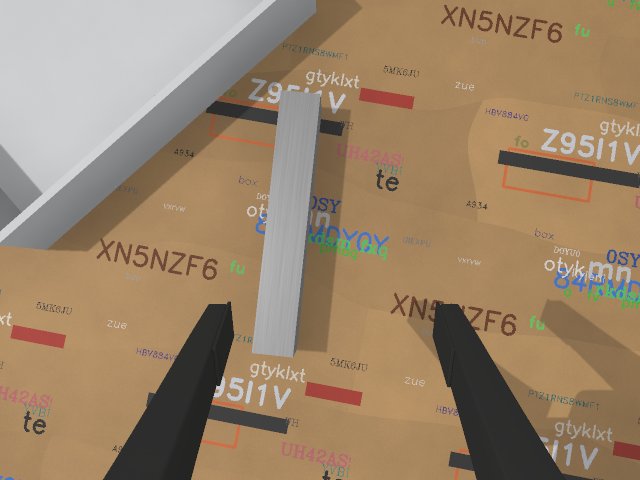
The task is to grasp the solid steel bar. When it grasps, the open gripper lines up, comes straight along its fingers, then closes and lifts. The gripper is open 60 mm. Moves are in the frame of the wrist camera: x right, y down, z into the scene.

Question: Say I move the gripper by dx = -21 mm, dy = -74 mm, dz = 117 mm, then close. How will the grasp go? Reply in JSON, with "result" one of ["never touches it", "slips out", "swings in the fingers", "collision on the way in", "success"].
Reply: {"result": "success"}

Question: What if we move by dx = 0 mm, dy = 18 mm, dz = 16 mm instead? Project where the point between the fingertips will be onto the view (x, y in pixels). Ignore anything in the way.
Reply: (331, 366)

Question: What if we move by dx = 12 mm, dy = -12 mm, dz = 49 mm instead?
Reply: (359, 269)

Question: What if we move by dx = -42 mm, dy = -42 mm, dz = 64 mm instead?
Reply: (229, 195)

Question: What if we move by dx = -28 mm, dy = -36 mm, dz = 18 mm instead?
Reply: (247, 202)
